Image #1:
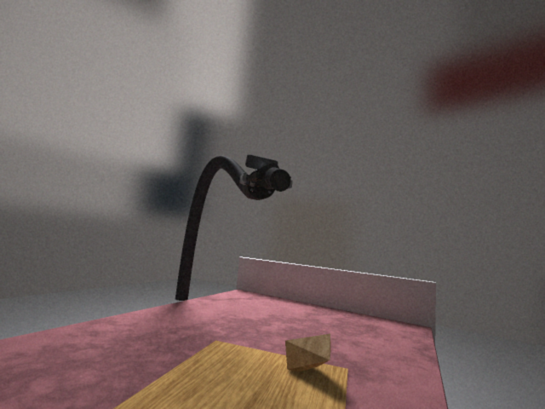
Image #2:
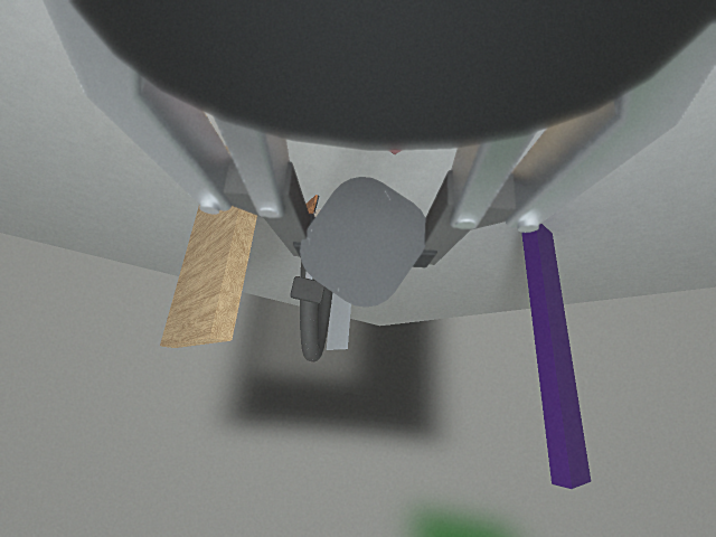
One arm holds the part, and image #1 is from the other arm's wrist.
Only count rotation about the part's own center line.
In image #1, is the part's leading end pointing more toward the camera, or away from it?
toward
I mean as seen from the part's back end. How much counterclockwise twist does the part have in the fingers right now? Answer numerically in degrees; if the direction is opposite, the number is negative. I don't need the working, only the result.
-31
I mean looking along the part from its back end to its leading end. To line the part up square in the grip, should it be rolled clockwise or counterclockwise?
counterclockwise
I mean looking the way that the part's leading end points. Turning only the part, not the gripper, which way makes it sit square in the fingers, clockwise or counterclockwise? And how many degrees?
counterclockwise, 31°
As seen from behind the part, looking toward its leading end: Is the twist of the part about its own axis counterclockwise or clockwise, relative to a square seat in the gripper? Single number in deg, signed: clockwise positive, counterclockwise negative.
31
